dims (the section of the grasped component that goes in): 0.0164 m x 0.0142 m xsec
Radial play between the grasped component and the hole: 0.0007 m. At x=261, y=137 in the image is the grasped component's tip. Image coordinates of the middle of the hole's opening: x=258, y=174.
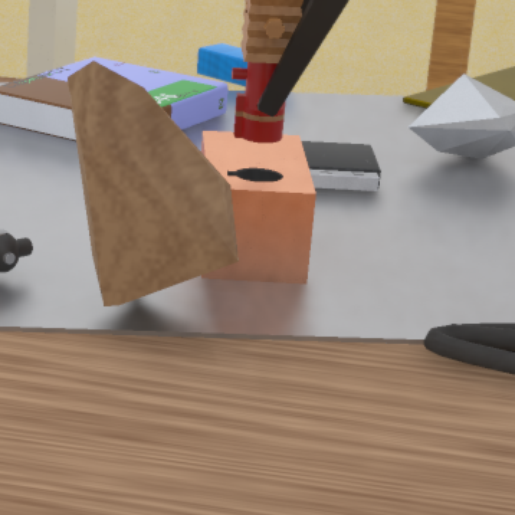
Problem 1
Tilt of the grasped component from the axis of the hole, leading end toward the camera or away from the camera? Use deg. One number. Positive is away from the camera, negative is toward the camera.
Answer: 0

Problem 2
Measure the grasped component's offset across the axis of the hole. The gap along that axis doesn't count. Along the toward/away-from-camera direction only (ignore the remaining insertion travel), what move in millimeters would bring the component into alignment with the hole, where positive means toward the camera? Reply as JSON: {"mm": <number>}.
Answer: {"mm": 4}

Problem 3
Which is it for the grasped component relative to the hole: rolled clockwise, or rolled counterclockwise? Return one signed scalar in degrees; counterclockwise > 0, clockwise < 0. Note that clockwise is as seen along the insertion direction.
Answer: 0

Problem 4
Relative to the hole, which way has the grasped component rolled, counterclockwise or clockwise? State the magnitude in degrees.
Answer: 0°
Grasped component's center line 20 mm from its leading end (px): x=266, y=79
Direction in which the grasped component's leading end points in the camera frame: [-0.03, 0.93, 0.38]
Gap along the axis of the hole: 12 mm
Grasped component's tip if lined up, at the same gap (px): x=261, y=140
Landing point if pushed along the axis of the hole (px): x=258, y=171
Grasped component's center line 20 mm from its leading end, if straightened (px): x=266, y=79
